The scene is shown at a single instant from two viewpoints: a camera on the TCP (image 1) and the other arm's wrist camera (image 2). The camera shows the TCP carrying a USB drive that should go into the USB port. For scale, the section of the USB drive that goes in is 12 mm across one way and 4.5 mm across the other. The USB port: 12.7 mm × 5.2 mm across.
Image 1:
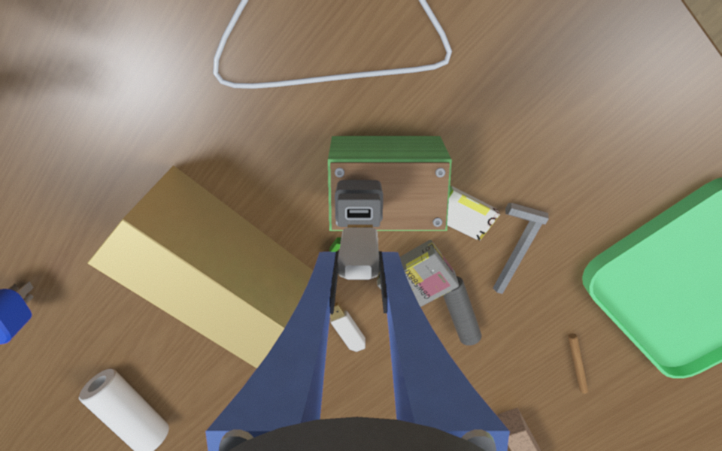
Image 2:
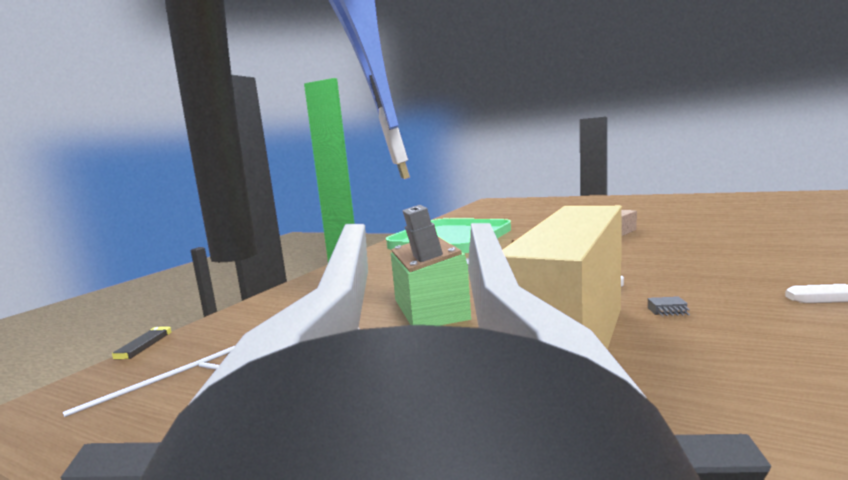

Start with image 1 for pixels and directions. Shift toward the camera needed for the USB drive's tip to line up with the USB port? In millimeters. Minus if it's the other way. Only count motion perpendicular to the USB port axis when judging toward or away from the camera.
0
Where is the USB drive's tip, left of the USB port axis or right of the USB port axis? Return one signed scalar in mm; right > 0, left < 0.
1
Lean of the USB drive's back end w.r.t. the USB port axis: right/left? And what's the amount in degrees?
0.9° left
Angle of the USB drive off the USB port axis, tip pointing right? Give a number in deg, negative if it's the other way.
0.9
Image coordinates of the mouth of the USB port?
(358, 213)
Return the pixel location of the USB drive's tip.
(360, 228)
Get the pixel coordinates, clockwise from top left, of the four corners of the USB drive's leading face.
(347, 224), (373, 224), (372, 233), (347, 233)
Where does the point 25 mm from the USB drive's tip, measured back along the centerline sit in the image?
(359, 246)
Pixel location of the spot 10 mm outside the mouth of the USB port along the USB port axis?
(358, 219)
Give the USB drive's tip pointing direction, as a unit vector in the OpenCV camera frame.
[0.02, -0.30, 0.96]
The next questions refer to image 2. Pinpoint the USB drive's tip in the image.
(405, 177)
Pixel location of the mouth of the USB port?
(414, 209)
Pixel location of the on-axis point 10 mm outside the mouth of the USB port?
(410, 196)
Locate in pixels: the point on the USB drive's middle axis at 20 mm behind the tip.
(397, 151)
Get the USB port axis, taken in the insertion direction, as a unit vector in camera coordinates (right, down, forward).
[0.27, 0.93, 0.25]
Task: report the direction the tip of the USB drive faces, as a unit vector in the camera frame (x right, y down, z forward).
[0.29, 0.92, 0.27]
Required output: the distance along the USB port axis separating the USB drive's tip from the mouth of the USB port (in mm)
24
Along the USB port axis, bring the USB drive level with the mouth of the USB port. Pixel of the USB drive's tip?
(414, 209)
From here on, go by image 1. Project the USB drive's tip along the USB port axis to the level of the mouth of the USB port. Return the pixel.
(360, 213)
